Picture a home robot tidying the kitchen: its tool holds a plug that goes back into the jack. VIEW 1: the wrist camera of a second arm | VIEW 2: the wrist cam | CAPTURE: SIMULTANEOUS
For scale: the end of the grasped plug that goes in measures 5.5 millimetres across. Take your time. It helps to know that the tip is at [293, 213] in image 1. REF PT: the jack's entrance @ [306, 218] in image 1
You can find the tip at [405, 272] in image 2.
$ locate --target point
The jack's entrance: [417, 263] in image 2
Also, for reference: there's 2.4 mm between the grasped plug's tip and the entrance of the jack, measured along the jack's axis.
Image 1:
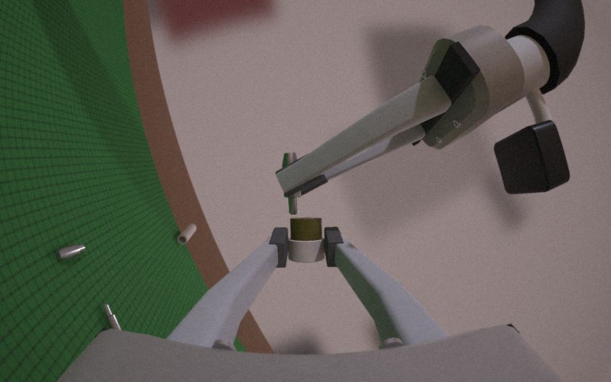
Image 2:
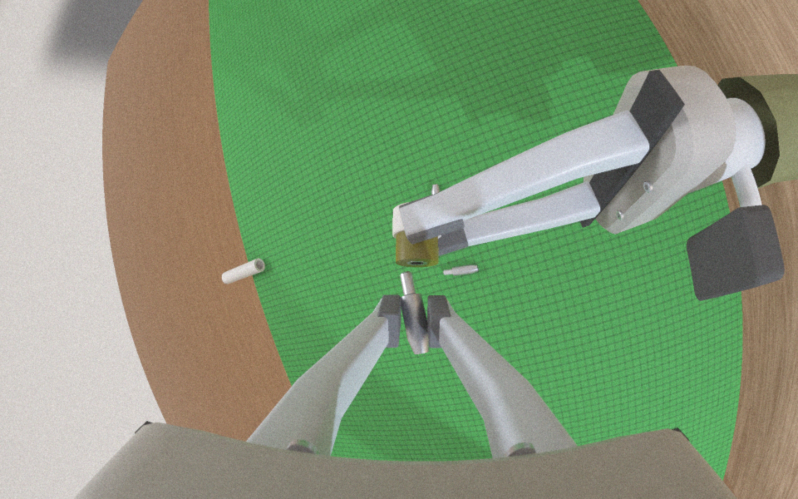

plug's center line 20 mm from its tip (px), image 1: [291, 181]
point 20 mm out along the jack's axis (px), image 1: [305, 183]
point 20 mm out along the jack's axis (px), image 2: [416, 310]
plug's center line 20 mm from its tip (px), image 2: [414, 315]
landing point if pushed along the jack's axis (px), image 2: [405, 267]
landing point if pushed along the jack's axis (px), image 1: [293, 217]
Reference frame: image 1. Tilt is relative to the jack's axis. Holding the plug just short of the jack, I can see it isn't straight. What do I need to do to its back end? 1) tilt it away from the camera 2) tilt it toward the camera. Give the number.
1
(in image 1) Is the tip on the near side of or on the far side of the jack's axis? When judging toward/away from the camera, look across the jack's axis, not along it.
far side
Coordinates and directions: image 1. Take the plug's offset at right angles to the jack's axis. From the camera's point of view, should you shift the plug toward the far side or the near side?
The near side
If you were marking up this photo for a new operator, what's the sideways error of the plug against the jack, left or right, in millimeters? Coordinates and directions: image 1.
Left, 7.3 mm
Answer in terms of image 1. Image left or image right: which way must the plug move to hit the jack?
Image right
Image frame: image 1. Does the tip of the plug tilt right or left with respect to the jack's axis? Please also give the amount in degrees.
3° right
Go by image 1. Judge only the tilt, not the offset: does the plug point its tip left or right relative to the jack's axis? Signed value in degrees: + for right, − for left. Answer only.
+3
